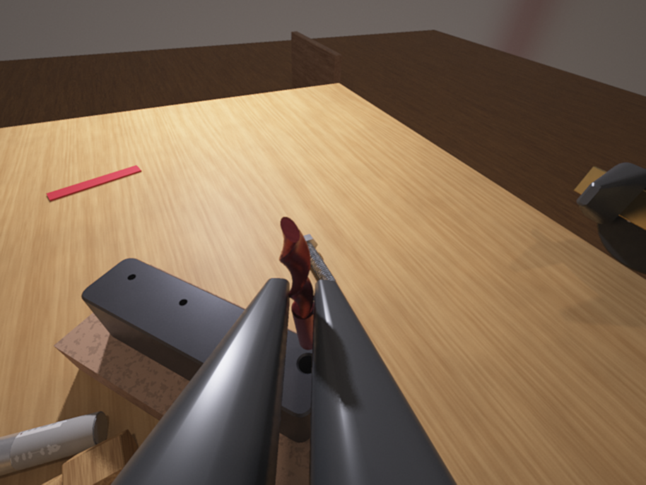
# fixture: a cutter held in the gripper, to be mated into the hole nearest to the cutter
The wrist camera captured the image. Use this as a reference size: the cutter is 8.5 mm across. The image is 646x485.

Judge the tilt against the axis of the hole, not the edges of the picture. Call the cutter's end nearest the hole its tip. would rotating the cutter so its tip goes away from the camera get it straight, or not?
no
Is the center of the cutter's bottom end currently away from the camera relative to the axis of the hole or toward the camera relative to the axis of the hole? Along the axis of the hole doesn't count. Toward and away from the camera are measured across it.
Away
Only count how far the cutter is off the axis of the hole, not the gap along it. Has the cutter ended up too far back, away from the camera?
Yes
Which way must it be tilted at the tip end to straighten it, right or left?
left
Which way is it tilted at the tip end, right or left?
right
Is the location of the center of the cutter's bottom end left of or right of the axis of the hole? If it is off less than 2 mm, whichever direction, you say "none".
none
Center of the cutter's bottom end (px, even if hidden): x=308, y=340
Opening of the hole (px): x=307, y=363
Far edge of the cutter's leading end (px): x=308, y=333
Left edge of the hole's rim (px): x=298, y=363
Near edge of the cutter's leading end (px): x=308, y=348
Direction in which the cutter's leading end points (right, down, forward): [0.02, 0.58, 0.82]
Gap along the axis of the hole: 16 mm
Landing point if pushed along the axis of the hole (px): x=308, y=357
